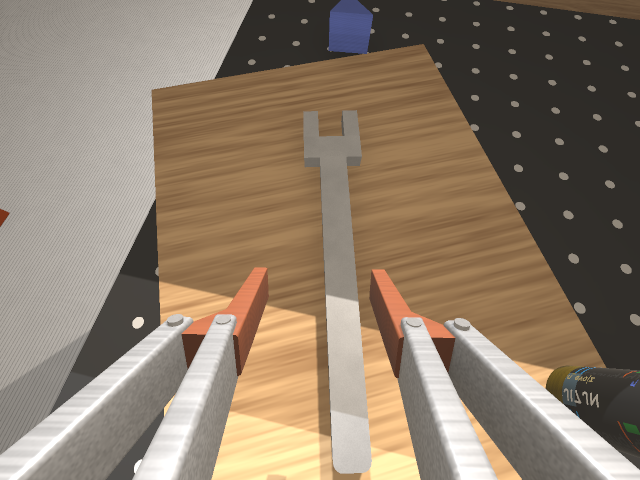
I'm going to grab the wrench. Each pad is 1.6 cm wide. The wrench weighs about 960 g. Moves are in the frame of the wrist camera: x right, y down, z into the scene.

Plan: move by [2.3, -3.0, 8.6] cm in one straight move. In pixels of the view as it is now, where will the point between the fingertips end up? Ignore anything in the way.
[348, 228]

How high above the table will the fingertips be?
2.8 cm

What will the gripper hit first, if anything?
Nothing

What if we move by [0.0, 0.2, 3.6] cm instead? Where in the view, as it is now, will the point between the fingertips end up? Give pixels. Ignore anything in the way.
[319, 277]

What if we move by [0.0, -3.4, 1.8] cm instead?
[319, 215]

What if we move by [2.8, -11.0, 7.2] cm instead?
[357, 119]

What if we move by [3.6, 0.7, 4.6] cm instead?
[374, 283]

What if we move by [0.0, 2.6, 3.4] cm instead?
[319, 316]

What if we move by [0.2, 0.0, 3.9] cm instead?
[322, 273]

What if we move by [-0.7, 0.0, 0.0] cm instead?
[304, 283]

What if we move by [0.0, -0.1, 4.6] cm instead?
[319, 270]
